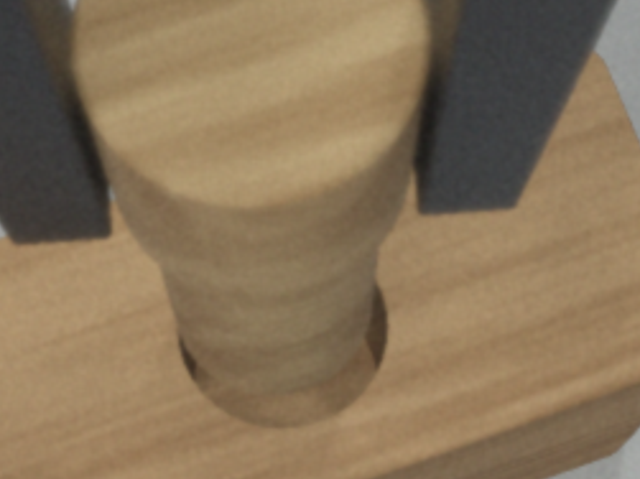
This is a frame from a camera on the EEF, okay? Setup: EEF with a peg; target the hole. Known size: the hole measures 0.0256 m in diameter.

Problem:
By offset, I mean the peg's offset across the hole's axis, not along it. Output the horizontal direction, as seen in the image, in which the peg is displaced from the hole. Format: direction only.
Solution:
left
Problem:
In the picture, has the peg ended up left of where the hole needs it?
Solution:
Yes
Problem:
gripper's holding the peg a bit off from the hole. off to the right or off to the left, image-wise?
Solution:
to the left
